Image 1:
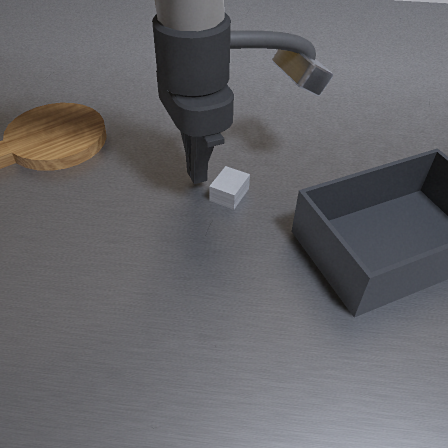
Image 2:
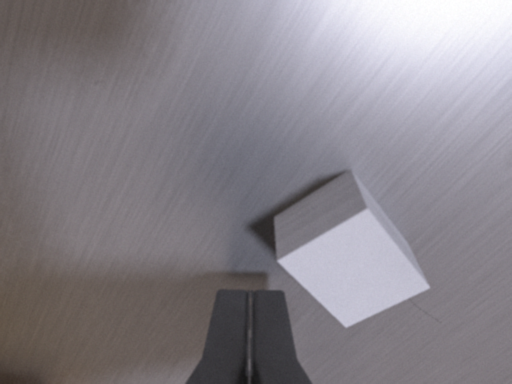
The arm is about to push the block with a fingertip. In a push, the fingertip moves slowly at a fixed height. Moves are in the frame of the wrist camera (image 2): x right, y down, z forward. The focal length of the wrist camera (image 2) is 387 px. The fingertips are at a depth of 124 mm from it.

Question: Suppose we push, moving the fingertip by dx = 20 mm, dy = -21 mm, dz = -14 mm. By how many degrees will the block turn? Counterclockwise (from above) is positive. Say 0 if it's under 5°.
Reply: -28

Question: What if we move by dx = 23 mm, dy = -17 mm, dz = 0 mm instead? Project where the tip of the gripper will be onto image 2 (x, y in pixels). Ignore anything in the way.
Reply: (323, 253)
